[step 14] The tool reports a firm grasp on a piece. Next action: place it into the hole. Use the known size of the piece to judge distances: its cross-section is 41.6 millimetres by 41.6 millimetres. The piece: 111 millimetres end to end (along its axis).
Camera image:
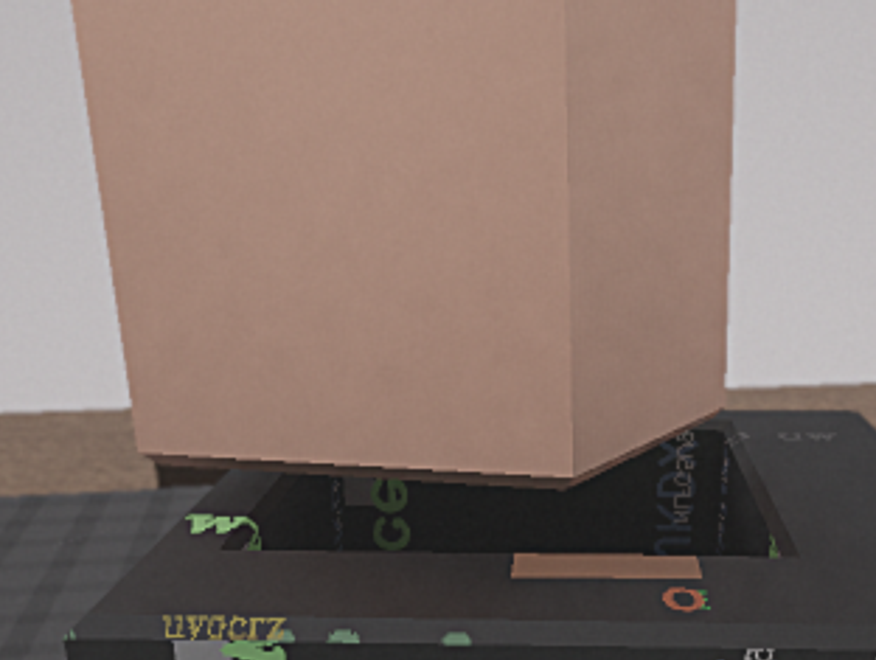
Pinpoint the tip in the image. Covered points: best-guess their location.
(458, 440)
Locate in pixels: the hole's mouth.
(521, 472)
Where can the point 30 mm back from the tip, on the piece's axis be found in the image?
(440, 95)
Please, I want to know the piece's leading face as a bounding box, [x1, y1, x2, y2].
[159, 408, 710, 489]
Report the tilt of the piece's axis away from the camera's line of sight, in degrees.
81 degrees
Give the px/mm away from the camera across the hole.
2.9
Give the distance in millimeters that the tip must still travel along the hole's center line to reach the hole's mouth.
2.9 mm
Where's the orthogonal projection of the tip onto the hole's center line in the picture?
(521, 443)
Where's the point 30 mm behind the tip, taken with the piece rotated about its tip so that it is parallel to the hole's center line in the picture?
(448, 93)
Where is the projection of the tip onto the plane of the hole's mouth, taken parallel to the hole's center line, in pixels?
(459, 469)
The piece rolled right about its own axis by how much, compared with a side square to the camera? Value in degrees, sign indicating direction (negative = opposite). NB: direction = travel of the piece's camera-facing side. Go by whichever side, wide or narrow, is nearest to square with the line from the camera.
-29
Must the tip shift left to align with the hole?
No
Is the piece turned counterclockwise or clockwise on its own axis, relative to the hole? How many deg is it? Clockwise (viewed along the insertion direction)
Clockwise, 22 degrees
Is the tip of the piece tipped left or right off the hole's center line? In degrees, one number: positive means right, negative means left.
+1
